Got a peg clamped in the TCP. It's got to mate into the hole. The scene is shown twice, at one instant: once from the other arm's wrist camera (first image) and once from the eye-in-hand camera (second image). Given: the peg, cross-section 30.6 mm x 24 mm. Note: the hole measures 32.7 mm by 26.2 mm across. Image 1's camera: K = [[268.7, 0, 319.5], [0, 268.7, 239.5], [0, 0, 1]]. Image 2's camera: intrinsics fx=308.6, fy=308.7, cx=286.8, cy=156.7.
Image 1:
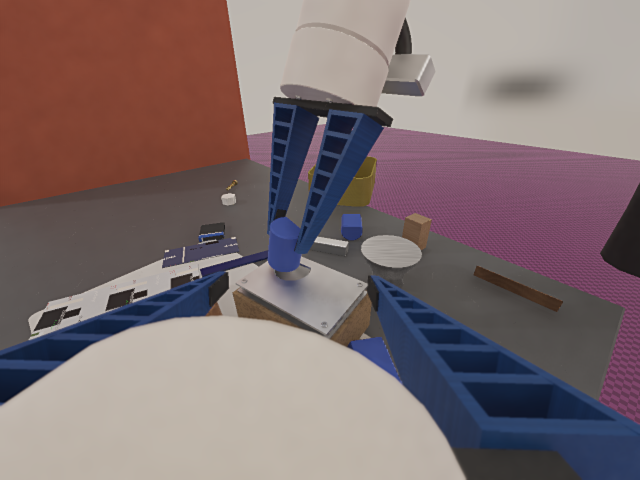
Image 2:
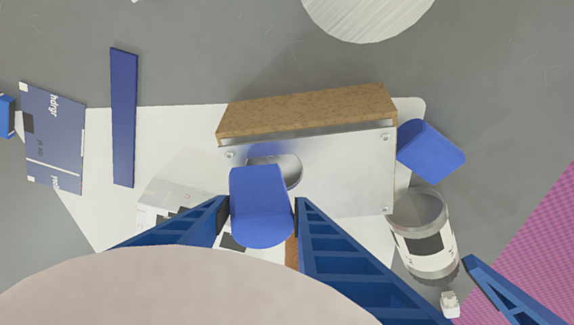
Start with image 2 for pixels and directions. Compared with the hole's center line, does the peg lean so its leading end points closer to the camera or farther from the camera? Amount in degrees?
farther, 5°

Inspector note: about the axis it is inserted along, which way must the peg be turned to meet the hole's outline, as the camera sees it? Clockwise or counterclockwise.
counterclockwise

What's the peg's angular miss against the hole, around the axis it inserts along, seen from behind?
11 degrees clockwise

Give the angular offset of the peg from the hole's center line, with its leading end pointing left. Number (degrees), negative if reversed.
13

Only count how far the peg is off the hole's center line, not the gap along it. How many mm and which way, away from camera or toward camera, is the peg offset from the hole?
3.1 mm away from the camera.

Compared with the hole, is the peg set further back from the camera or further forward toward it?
Further back

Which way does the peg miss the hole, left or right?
left

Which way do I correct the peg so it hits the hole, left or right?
right
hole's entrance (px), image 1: [292, 268]
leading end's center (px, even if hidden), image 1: [284, 261]
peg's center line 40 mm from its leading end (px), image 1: [288, 227]
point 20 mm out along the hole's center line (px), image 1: [290, 250]
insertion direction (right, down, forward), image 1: [0.02, 0.86, 0.52]
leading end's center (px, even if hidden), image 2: [255, 176]
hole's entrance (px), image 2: [273, 170]
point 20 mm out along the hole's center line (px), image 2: [270, 194]
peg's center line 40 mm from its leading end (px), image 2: [263, 227]
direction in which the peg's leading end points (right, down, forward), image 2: [-0.19, -0.54, 0.82]
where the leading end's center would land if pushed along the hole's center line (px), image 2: [256, 172]
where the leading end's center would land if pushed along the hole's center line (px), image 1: [284, 264]

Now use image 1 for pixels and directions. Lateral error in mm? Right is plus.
-7.2 mm
